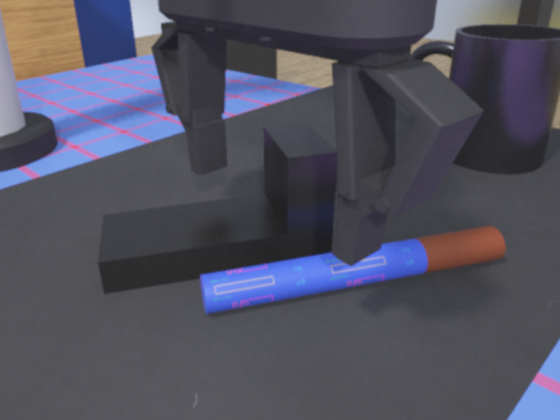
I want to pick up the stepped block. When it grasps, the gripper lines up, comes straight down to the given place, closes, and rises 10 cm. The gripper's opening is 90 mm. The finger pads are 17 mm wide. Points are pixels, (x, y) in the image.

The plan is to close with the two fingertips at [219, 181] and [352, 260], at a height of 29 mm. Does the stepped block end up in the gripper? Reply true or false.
false
